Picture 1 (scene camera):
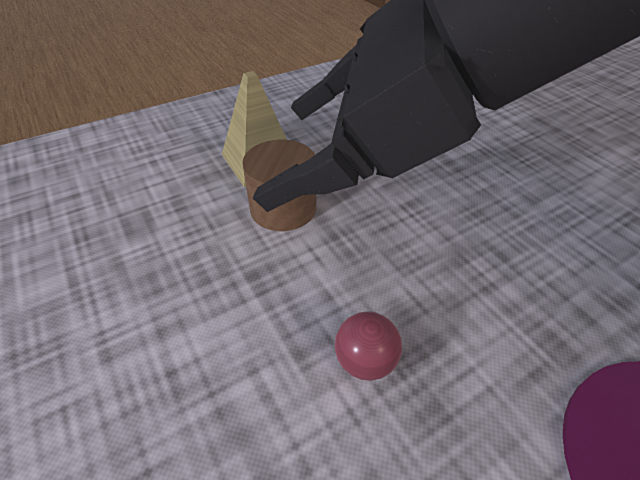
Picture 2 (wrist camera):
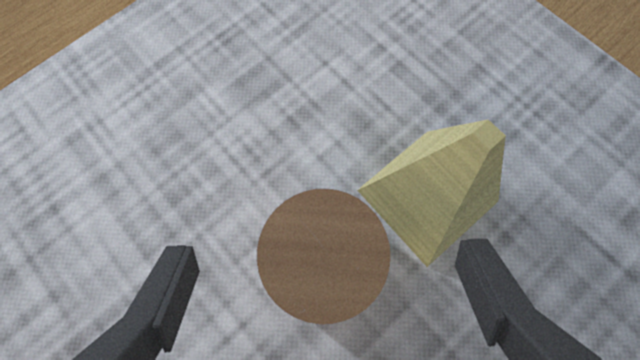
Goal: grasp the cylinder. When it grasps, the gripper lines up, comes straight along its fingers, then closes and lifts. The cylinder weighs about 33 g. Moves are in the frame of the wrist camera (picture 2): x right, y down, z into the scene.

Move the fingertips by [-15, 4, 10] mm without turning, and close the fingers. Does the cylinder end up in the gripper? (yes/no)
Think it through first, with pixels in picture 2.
Open fingertips: [159, 262] and [398, 257]
Their height above the table: 34 mm
Way in: clear.
The fingers overlap it by 12 mm from their tips.
Width at the pads: 42 mm
Once gripped, the pads press on it head-on.
Weight: about 33 g
Center of mass: [323, 258]
The pads can hold that.
Answer: yes

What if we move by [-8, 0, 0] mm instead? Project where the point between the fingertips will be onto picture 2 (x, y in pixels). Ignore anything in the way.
[301, 255]

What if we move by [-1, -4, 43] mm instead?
[323, 226]
